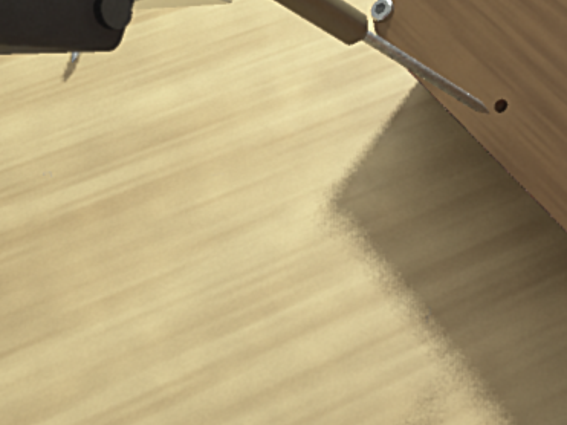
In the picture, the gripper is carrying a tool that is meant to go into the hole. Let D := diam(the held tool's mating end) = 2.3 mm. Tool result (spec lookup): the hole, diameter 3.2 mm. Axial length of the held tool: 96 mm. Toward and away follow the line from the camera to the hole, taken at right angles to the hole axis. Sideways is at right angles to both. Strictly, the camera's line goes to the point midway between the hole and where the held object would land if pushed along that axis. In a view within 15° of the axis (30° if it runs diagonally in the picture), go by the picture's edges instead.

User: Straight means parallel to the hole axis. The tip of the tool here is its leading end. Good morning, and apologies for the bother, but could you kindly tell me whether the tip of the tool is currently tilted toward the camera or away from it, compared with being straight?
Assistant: Toward
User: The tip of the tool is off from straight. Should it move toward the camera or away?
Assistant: away
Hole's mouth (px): (500, 105)
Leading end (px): (489, 113)
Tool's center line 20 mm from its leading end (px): (422, 71)
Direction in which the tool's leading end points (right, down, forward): [0.67, 0.36, 0.64]
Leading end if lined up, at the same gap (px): (492, 98)
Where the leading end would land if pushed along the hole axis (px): (497, 121)
